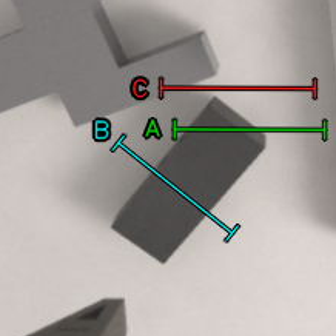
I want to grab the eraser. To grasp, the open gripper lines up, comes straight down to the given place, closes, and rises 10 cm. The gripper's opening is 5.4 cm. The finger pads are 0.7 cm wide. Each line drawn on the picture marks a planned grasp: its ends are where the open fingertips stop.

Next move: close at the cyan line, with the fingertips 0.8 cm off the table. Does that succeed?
Yes
